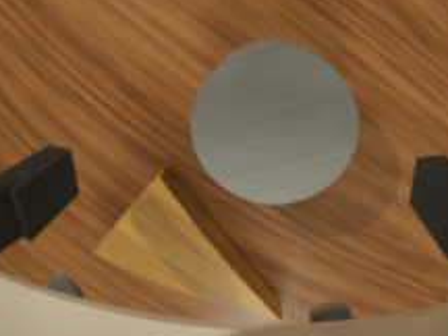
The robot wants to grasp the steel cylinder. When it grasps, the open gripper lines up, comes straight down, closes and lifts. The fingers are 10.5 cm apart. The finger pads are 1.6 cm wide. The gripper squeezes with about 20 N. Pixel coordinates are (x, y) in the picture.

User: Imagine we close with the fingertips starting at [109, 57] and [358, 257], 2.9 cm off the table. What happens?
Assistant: The fingers miss it, and close on air.
